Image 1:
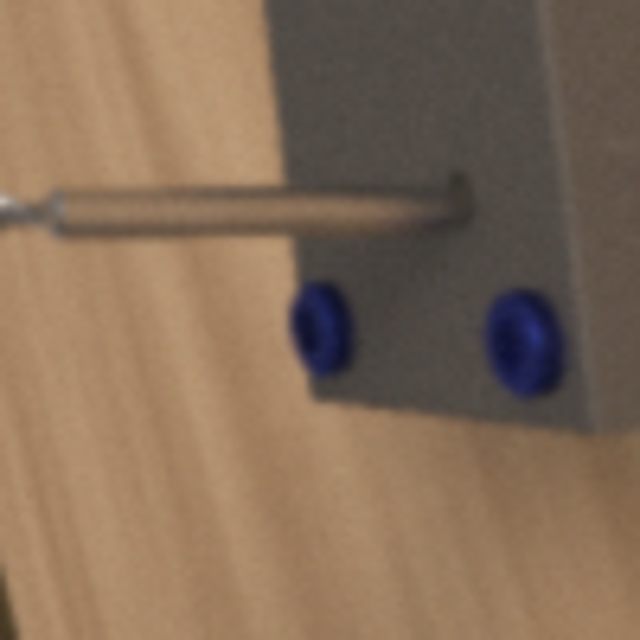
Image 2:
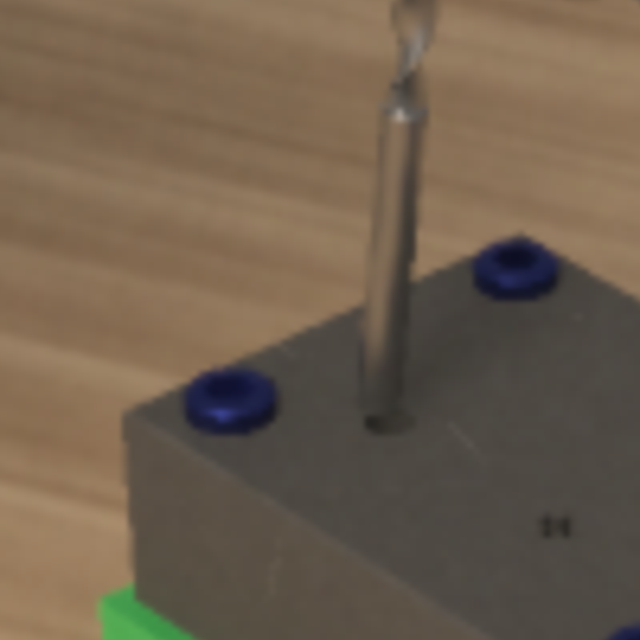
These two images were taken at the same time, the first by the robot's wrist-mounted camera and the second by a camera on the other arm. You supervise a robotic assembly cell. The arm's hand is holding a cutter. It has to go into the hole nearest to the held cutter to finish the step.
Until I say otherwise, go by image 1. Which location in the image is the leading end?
(446, 210)

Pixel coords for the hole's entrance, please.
(461, 200)

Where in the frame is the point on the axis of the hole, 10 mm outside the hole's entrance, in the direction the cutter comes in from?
(320, 216)

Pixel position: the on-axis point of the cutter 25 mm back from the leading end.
(76, 213)

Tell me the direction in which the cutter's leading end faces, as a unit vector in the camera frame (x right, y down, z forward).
[0.97, 0.02, 0.23]

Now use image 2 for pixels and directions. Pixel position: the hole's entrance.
(389, 422)

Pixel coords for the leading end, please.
(377, 406)

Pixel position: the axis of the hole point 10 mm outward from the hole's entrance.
(386, 309)

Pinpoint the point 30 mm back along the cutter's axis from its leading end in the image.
(409, 63)

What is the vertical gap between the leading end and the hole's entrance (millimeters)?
1 mm

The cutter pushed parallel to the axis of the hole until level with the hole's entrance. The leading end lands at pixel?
(378, 423)

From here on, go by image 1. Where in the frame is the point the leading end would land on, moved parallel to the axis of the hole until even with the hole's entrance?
(466, 207)

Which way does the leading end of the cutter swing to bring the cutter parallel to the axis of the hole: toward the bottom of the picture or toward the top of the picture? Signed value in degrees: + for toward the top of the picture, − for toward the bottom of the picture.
6

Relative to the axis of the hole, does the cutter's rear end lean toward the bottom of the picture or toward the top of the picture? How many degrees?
Up, 6°

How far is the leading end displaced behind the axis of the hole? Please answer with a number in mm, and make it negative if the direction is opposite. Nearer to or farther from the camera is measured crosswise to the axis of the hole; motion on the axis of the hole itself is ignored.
-1
